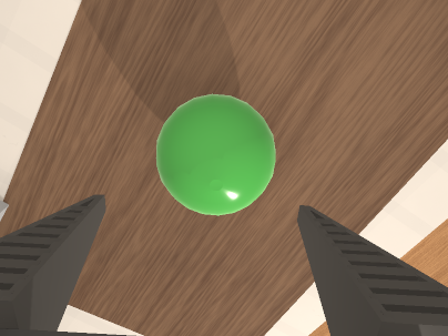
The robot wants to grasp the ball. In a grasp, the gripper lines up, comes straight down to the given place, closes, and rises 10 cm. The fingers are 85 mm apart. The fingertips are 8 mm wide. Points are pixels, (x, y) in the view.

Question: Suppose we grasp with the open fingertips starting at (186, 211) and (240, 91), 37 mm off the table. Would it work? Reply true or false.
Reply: true
